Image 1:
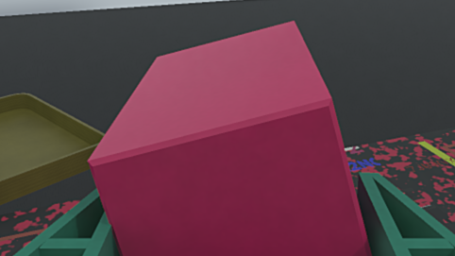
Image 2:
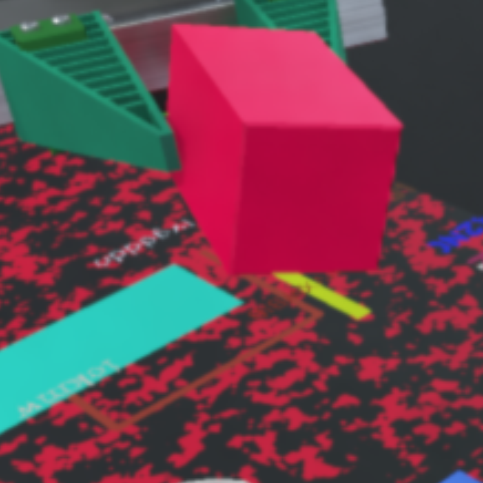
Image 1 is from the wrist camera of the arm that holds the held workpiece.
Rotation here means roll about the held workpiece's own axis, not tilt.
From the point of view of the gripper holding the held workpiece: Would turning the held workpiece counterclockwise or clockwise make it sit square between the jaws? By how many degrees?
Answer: clockwise, 15 degrees
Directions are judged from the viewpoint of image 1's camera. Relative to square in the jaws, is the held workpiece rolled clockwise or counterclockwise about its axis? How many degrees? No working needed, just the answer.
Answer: counterclockwise, 15 degrees
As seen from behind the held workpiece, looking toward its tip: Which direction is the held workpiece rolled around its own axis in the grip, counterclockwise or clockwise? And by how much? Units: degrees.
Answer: counterclockwise, 15 degrees
